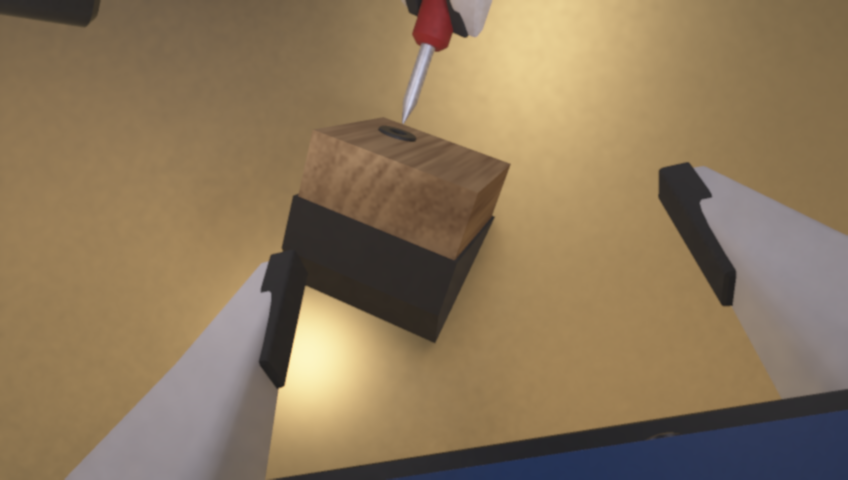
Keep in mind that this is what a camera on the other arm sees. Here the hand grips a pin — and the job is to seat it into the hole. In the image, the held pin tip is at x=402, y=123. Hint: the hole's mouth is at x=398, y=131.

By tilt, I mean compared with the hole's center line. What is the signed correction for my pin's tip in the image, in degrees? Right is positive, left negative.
2°
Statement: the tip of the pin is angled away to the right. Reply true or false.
false
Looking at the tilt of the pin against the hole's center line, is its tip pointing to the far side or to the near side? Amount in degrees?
Near side, 16°
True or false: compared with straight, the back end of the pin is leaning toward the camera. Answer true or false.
false
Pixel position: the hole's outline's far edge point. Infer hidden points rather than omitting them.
x=398, y=130
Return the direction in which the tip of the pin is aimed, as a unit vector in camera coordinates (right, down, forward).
[-0.32, 0.94, 0.09]
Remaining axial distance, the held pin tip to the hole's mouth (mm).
3 mm
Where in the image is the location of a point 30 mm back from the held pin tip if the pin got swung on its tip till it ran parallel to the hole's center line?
x=429, y=29
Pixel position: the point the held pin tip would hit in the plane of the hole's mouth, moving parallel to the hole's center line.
x=400, y=133
